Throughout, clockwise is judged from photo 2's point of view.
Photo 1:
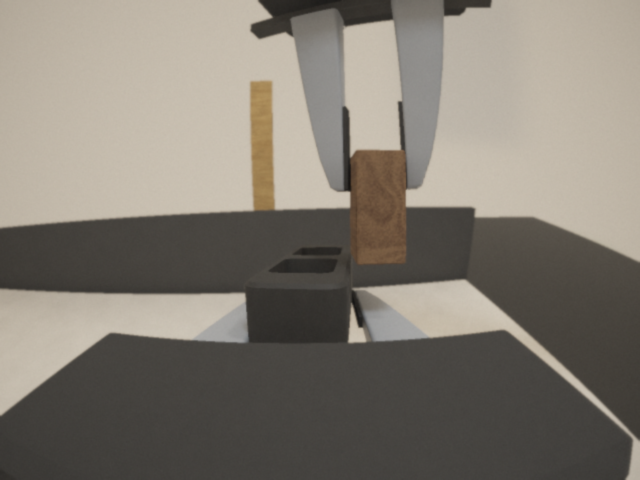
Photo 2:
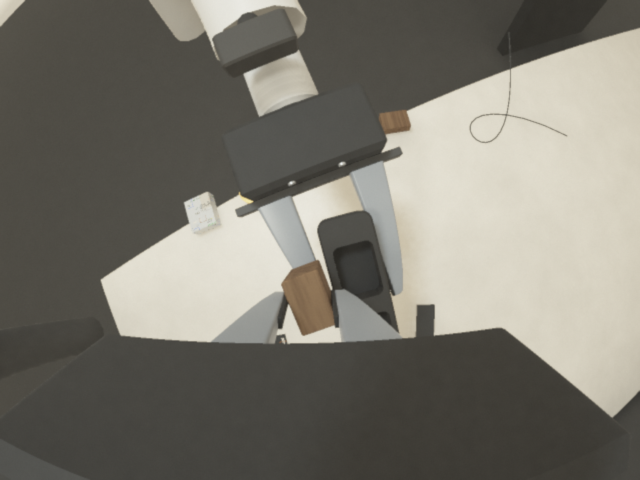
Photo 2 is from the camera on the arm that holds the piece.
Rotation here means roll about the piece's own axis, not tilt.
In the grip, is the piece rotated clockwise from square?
no

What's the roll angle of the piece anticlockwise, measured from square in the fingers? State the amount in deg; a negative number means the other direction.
19
